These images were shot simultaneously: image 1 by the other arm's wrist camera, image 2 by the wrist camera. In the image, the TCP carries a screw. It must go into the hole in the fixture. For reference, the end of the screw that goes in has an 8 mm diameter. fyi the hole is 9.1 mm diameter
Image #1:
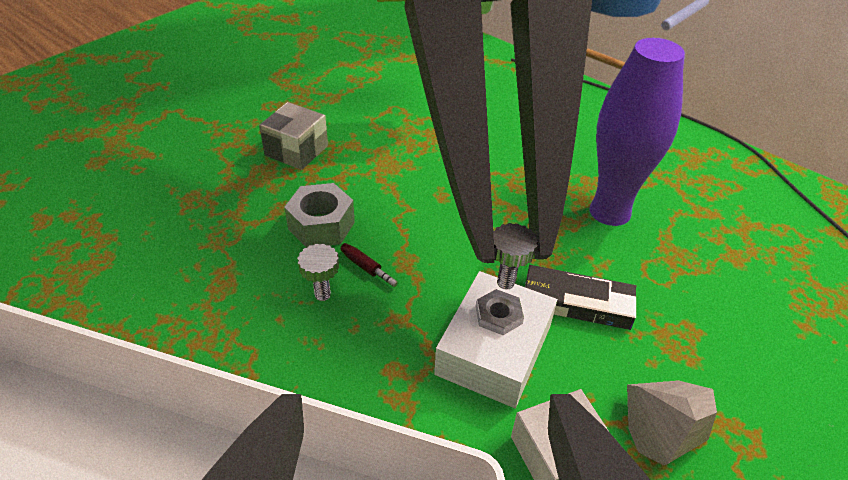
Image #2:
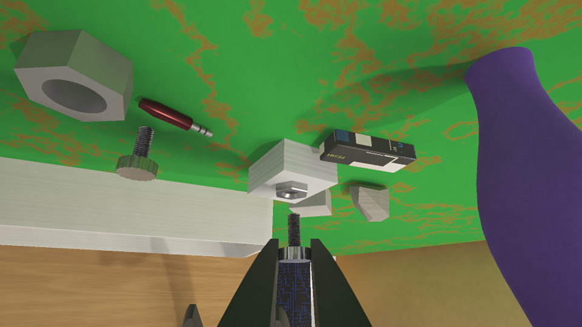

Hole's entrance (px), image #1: (500, 307)
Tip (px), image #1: (505, 283)
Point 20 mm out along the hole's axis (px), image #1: (505, 278)
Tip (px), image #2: (293, 214)
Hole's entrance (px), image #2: (291, 194)
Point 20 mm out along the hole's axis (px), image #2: (291, 225)
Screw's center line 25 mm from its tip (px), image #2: (294, 256)
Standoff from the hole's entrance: 13.7 mm
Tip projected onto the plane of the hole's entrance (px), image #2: (293, 193)
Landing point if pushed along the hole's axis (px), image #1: (502, 303)
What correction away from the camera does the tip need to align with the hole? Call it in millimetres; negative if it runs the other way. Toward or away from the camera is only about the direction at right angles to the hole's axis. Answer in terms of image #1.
-2.7
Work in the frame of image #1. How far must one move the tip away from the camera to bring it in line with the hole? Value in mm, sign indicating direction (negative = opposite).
-2.7
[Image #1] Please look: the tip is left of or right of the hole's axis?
Right
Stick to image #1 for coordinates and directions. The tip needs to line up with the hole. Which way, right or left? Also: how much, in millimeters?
Left, 0.7 mm
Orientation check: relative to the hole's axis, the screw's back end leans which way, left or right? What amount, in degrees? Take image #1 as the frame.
Right, 1°
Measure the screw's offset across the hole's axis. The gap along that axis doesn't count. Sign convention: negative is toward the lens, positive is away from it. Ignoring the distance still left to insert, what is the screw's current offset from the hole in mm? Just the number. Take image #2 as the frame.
-2.4
